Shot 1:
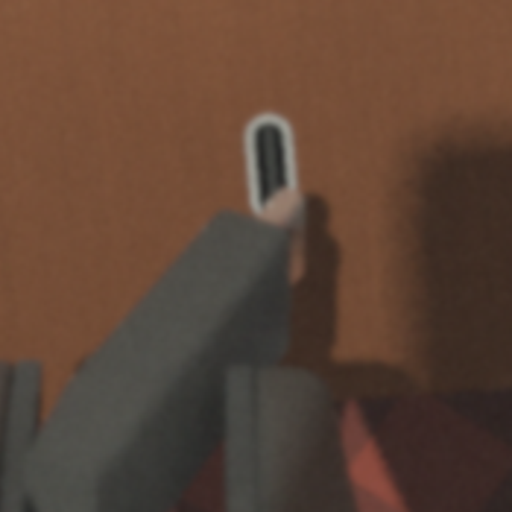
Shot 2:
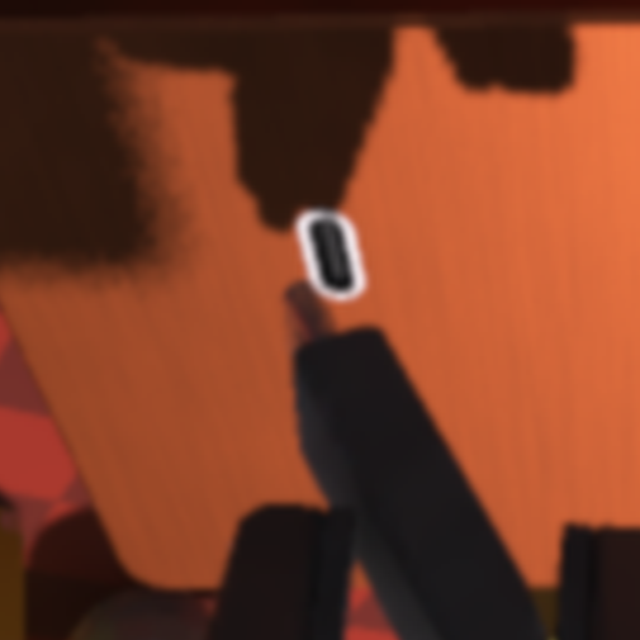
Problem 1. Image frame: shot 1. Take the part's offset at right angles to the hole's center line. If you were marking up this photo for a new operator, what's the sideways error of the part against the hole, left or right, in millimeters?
Right, 1.3 mm
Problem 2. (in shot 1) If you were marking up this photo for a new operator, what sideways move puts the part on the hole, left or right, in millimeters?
Left, 1.3 mm
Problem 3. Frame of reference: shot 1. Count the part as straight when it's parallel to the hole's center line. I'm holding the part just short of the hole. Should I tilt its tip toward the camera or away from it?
Away from the camera.
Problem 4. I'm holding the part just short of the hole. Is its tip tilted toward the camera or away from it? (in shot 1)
Toward the camera.
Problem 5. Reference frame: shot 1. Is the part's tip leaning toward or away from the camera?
It's leaning toward the camera.
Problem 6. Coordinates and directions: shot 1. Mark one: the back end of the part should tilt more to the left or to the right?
right
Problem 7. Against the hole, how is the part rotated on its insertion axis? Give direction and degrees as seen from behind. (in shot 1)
Clockwise 7°
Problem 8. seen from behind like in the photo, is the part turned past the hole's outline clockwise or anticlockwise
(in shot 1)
clockwise
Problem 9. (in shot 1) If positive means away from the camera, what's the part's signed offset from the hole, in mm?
+1.9 mm
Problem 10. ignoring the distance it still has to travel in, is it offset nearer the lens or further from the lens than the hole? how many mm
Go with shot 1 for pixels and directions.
further from the lens, 1.9 mm
